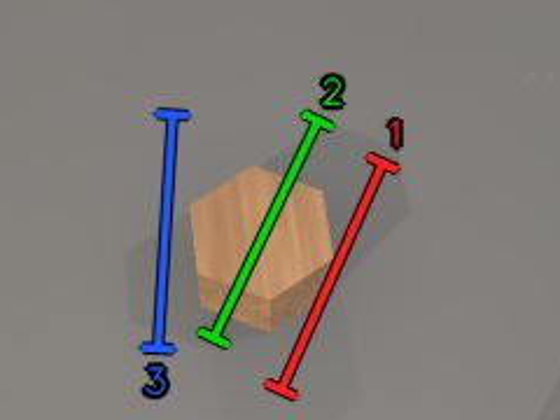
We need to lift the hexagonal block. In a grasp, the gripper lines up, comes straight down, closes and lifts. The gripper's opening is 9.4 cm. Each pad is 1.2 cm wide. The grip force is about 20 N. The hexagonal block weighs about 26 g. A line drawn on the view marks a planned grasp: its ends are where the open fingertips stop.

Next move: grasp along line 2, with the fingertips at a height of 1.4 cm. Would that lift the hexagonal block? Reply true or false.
true
